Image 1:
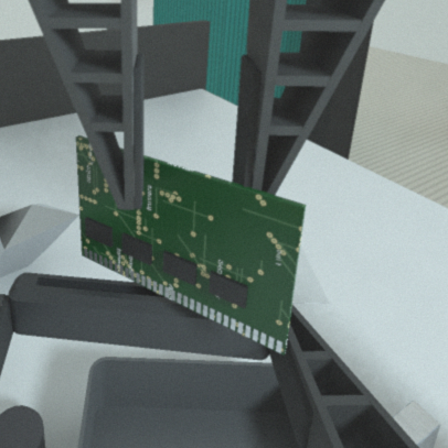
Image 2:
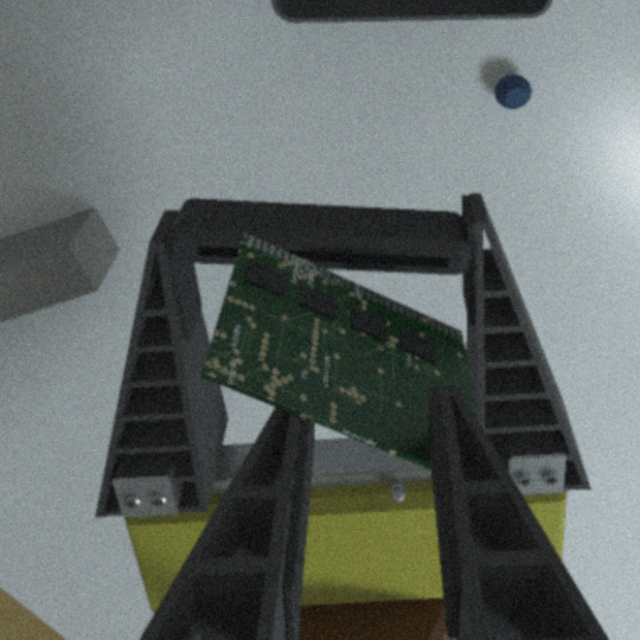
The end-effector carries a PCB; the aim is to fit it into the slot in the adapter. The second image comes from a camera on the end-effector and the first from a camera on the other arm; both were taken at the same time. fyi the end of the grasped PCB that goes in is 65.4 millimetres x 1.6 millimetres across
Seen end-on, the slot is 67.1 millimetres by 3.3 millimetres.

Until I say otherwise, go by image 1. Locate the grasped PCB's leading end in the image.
(170, 297)
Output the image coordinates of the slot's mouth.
(141, 290)
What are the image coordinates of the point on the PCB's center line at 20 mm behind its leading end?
(171, 240)
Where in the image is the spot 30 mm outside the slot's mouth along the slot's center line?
(142, 207)
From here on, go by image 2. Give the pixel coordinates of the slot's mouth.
(324, 256)
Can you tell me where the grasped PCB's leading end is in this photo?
(355, 285)
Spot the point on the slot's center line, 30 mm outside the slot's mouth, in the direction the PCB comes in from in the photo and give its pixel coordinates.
(315, 344)
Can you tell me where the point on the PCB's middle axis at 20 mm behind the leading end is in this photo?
(354, 343)
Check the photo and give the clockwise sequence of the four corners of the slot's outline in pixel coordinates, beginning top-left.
(197, 245), (449, 257), (447, 267), (197, 256)
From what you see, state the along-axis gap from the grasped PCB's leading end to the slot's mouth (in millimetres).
3.9 mm
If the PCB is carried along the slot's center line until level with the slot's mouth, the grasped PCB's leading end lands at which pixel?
(356, 275)
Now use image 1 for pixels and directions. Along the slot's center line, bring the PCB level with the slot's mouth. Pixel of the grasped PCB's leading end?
(169, 307)
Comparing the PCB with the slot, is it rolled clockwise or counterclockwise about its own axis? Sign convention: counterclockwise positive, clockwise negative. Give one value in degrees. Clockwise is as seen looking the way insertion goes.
-26
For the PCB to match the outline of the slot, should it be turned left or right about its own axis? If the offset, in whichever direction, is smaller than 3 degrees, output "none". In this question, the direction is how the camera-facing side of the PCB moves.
Right
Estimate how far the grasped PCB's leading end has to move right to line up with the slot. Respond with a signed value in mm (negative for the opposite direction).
-8.6
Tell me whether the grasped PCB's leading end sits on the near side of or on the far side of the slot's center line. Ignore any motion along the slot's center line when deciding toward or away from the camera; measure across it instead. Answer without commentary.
Near side
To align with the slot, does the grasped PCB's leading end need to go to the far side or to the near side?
Far side
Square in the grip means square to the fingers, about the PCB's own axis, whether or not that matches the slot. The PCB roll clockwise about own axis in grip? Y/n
Yes
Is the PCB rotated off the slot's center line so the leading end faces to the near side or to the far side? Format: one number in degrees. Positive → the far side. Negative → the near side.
0
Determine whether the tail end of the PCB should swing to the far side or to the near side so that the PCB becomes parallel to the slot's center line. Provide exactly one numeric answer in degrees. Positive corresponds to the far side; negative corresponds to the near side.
0
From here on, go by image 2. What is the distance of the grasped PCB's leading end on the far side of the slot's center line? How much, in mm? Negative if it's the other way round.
5.3
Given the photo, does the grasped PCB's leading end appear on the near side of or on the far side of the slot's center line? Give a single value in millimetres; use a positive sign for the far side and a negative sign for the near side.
5.3
